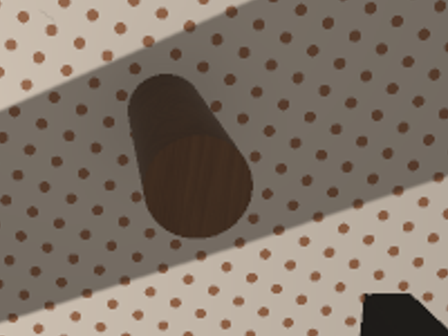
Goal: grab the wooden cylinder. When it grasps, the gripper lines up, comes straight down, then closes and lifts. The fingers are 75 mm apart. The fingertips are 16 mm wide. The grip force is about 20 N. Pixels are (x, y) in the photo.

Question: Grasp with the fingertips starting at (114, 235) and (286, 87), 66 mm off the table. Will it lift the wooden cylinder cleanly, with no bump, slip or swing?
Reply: Yes.
